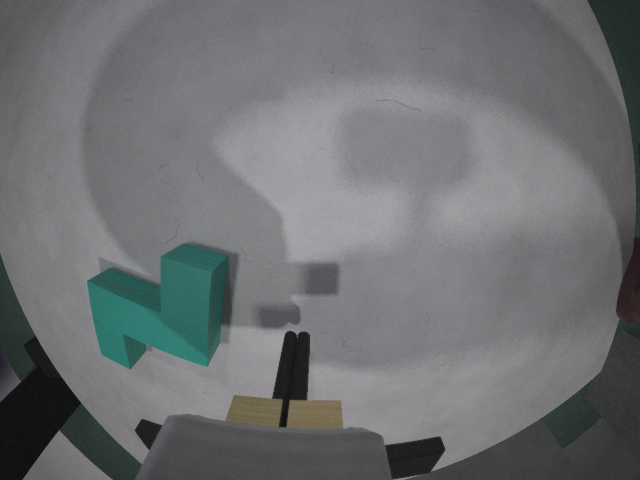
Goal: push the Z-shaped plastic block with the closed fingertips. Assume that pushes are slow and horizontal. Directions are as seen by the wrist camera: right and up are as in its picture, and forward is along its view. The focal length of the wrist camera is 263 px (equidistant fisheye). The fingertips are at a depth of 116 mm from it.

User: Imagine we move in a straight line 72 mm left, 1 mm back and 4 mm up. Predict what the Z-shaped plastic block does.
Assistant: It slides along with almost no turn.

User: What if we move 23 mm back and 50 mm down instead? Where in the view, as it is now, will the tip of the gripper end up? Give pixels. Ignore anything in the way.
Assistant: [297, 449]

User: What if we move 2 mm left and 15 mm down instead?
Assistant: [294, 366]

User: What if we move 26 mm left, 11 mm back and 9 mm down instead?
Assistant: [237, 364]

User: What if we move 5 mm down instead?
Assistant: [297, 349]

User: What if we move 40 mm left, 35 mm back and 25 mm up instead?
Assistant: [176, 301]

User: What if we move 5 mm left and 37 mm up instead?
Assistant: [284, 261]
